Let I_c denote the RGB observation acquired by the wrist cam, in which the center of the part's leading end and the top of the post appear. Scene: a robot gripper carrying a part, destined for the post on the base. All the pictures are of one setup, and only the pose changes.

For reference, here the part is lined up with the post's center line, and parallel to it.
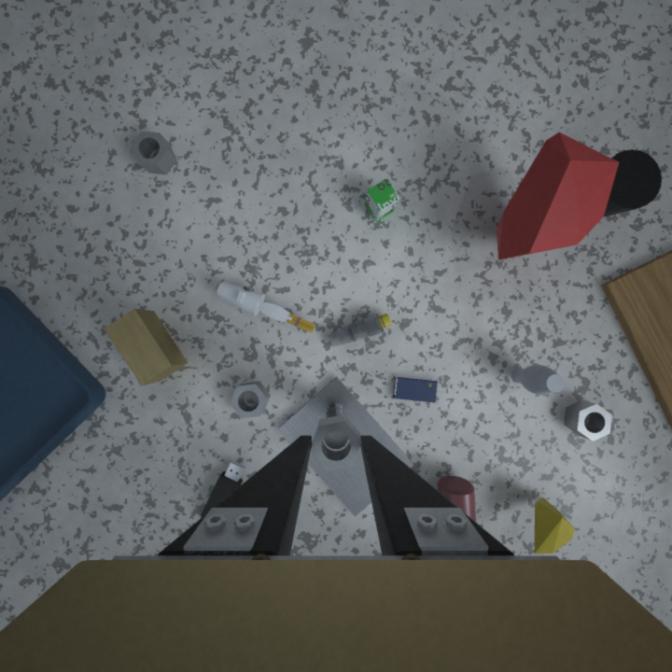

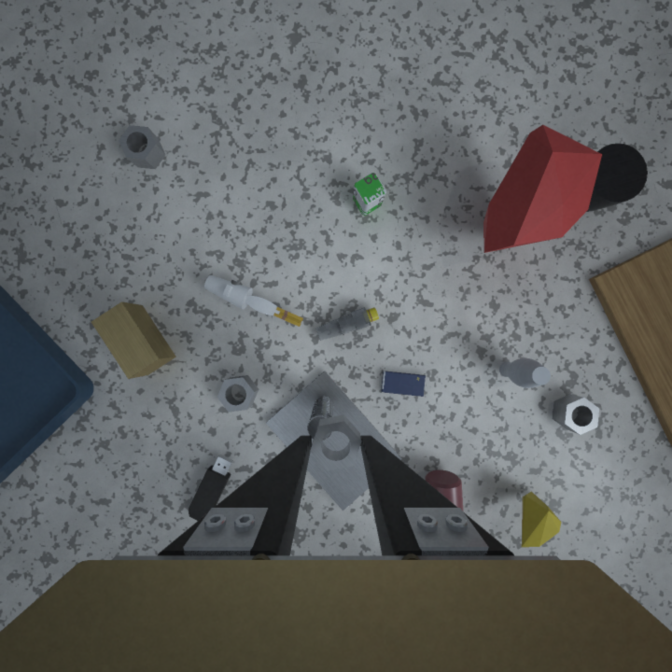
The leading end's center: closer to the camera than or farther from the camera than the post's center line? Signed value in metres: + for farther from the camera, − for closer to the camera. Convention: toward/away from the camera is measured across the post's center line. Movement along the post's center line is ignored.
0.004
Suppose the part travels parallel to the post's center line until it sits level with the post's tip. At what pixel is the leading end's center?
[336, 437]

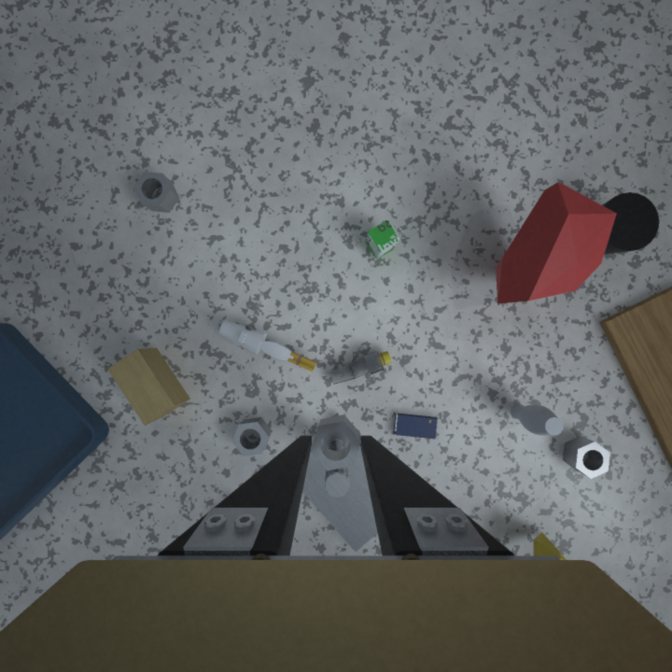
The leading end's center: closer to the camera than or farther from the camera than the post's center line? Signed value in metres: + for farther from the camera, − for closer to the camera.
-0.031
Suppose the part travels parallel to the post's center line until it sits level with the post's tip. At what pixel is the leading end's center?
[336, 435]

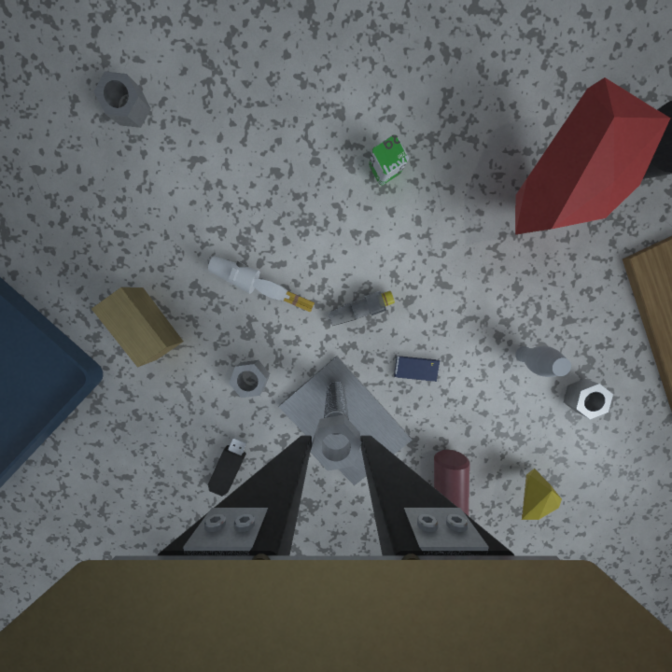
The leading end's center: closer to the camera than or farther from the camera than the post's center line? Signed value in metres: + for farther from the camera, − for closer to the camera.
0.008
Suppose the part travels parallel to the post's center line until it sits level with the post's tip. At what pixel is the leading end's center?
[336, 435]
